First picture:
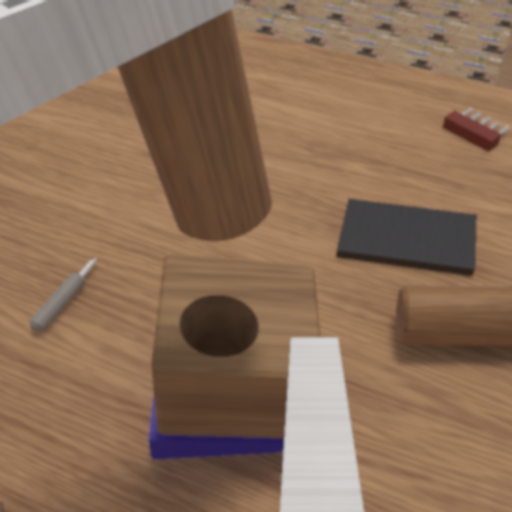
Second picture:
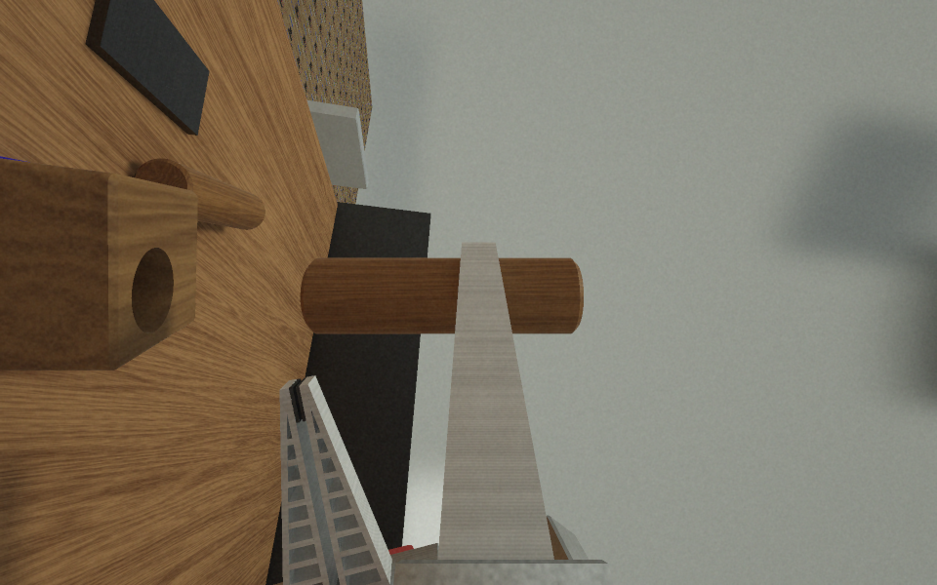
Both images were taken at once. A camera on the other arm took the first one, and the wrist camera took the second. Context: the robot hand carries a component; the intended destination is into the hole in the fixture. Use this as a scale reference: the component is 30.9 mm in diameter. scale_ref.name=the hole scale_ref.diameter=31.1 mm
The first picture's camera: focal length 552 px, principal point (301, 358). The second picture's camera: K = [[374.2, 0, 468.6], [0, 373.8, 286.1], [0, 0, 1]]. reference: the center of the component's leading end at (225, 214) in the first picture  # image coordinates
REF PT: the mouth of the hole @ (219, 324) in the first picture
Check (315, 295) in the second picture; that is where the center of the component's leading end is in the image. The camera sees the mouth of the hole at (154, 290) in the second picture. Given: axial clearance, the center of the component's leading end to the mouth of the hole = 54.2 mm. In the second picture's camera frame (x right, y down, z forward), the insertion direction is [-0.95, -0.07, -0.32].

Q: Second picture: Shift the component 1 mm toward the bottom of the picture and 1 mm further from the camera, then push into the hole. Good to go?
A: No. Swing the component's back end 3 degrees toward the bottom of the picture and 19 degrees further from the camera, pivoting on its tip. Then make that move, and push it straight in.
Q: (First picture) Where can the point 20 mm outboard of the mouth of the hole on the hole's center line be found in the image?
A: (222, 290)
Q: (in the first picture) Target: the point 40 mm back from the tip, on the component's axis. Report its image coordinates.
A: (187, 86)
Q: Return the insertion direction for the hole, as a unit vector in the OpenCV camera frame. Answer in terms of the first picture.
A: [-0.17, 0.57, 0.80]
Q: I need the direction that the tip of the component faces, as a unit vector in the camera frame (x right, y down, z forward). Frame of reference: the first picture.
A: [0.14, 0.65, 0.75]
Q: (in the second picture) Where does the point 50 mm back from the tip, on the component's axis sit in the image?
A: (438, 295)
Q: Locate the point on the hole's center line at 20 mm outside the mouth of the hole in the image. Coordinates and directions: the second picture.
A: (218, 293)
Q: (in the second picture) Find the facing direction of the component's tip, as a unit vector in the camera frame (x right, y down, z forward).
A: [-1.00, 0.00, 0.00]
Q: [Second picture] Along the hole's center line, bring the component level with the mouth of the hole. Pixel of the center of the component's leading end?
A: (153, 286)
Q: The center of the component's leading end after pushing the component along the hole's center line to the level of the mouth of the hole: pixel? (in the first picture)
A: (216, 321)
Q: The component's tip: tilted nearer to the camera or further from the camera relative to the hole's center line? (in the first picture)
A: Nearer
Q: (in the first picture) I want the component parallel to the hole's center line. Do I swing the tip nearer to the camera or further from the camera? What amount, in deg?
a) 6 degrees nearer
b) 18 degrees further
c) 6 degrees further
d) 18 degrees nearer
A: c
